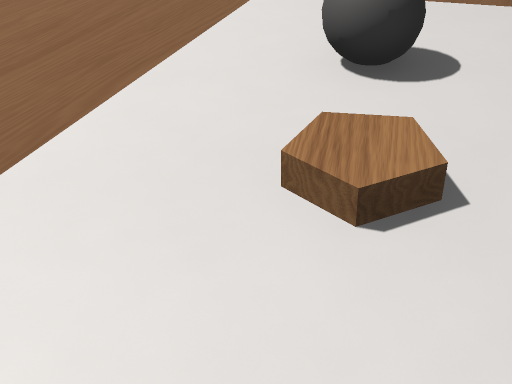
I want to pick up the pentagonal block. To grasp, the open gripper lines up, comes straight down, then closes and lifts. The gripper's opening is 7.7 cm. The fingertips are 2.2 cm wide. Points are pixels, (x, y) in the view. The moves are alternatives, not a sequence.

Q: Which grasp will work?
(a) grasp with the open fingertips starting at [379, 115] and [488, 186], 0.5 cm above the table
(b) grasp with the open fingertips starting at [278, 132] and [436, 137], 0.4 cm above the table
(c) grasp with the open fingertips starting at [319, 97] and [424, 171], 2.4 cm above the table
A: (b)

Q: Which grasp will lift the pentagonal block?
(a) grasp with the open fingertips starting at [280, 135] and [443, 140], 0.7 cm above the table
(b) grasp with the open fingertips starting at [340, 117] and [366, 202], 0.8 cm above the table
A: (a)

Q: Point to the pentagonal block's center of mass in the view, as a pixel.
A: [362, 161]
